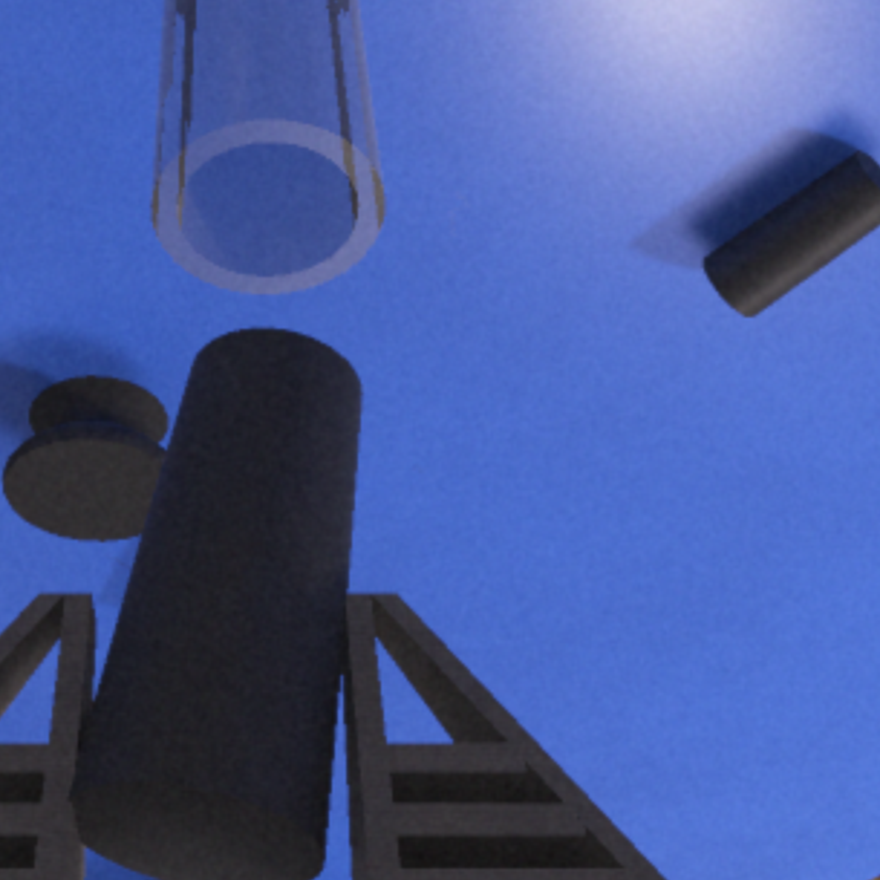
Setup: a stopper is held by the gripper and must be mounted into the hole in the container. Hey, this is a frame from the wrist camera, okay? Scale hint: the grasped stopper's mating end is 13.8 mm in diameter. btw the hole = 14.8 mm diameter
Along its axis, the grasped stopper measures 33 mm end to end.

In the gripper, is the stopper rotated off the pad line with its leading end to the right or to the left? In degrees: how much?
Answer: Right, 10°
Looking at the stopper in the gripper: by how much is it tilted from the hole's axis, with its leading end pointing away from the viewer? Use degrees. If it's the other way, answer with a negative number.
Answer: 1
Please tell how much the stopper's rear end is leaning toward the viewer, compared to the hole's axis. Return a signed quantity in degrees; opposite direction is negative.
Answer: 1
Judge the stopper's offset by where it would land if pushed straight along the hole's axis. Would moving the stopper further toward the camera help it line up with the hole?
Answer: Yes
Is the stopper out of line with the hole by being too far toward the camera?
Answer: No
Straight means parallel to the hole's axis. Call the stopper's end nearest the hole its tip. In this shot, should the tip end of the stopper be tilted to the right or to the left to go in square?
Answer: It should be tilted to the left.
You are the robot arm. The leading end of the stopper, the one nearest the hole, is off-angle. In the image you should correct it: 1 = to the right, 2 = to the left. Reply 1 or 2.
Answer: 2
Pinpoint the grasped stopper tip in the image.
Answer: (275, 387)
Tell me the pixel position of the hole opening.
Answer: (267, 212)
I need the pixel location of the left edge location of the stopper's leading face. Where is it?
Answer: (190, 379)
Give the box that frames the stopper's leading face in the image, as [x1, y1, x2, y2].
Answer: [190, 327, 361, 441]
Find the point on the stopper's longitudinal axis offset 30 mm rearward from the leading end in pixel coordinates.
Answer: (201, 789)
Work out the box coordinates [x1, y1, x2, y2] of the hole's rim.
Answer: [177, 142, 357, 276]
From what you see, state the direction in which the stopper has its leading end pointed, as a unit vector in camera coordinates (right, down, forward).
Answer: [0.17, -0.71, 0.68]
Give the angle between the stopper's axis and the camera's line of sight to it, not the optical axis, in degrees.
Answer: 50°
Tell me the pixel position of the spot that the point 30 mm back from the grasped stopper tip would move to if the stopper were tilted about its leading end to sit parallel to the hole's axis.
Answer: (290, 798)
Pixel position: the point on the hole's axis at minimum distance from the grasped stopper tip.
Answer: (273, 376)
